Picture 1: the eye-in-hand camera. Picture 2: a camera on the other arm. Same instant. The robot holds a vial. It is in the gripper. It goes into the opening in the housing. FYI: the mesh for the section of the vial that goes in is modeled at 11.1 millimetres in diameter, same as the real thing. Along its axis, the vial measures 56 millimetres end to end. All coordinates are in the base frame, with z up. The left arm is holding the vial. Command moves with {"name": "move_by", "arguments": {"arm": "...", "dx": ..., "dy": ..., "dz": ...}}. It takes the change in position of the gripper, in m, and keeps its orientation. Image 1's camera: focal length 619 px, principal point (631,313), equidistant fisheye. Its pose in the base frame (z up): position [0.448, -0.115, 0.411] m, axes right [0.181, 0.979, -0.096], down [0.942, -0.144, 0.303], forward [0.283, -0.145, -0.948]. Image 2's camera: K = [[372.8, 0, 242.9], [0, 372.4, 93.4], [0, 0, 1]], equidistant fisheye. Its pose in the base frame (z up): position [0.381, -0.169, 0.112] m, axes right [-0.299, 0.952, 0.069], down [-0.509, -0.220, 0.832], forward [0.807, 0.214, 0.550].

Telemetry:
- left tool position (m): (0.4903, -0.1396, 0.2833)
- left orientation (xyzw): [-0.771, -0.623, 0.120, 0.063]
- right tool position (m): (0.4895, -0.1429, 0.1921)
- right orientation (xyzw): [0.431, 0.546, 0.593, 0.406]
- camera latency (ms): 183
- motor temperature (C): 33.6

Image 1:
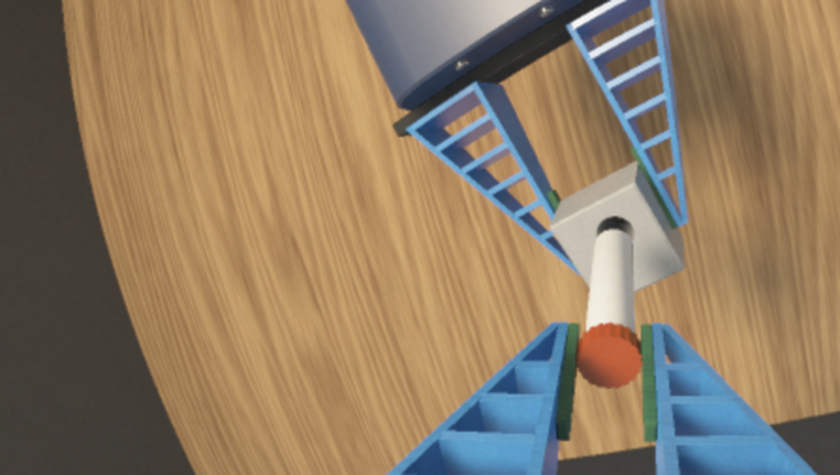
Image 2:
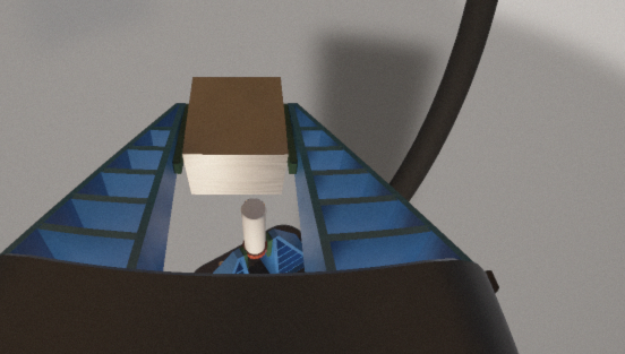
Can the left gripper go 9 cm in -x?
{"name": "move_by", "arguments": {"arm": "left", "dx": -0.0900, "dy": 0.0000, "dz": 0.0000}}
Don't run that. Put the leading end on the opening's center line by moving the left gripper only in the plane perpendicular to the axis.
{"name": "move_by", "arguments": {"arm": "left", "dx": 0.0063, "dy": -0.0029, "dz": -0.0015}}
